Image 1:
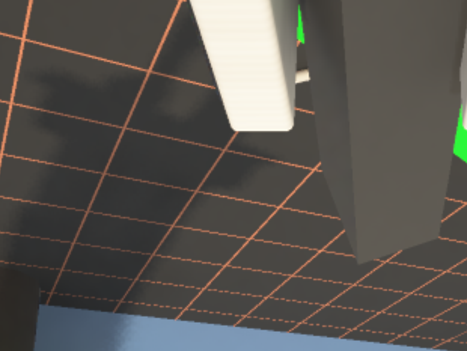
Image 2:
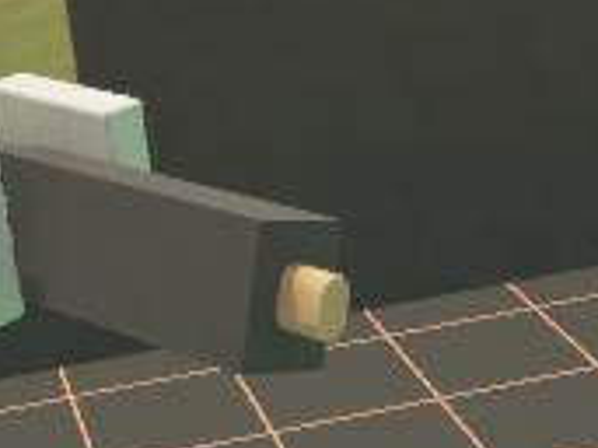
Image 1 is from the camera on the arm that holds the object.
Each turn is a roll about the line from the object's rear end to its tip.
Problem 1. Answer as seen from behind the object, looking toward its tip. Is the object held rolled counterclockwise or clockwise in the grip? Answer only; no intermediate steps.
counterclockwise
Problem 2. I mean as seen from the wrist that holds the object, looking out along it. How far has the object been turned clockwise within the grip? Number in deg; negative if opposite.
-20
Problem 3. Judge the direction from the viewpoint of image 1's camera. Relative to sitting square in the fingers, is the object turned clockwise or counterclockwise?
counterclockwise
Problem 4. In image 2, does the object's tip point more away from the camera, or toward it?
toward
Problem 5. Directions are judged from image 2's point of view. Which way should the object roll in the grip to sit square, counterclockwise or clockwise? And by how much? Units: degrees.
counterclockwise, 20°
